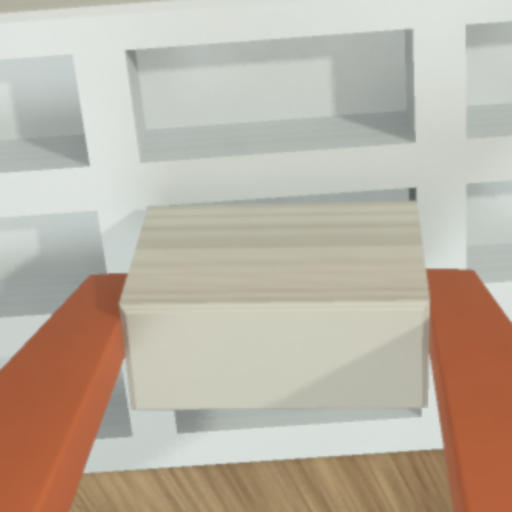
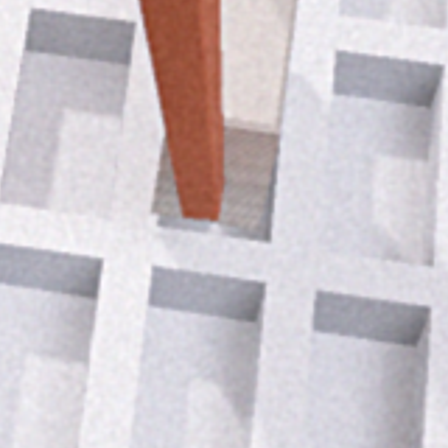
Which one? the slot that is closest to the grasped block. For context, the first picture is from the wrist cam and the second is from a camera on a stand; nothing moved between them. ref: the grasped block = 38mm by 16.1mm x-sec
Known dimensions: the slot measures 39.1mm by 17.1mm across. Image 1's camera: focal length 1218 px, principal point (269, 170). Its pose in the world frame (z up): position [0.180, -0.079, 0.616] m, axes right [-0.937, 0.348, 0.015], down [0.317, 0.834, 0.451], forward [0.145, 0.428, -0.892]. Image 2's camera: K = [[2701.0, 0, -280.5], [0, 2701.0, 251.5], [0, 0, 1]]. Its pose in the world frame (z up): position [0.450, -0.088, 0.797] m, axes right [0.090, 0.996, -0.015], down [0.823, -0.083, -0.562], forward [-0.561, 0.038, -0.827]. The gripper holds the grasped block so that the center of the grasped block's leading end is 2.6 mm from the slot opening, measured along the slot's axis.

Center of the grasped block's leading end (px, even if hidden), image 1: (284, 249)
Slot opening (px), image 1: (285, 248)
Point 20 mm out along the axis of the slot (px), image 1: (289, 324)
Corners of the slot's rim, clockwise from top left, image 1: (146, 206), (416, 187), (418, 288), (159, 306)
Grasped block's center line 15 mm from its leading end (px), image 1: (279, 305)
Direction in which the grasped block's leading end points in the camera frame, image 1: [0.05, -0.44, 0.90]
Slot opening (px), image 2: (224, 132)
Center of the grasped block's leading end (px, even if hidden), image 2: (218, 121)
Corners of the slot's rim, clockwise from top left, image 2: (181, 27), (290, 43), (270, 243), (156, 226)
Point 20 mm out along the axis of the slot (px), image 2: (243, 52)
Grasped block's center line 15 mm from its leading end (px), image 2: (229, 66)
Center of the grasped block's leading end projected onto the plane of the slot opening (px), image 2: (216, 132)
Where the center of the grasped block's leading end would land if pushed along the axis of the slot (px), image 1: (283, 240)
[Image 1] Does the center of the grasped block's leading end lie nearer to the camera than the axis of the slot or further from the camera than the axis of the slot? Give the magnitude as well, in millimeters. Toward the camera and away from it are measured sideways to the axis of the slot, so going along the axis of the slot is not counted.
Nearer, 1 mm
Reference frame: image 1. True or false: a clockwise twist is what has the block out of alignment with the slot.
True
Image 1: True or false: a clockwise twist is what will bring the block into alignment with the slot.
False
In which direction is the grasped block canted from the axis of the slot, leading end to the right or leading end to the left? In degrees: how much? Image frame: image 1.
Right, 3.6 degrees
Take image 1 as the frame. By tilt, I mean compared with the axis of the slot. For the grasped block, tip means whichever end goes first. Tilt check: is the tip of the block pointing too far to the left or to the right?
right
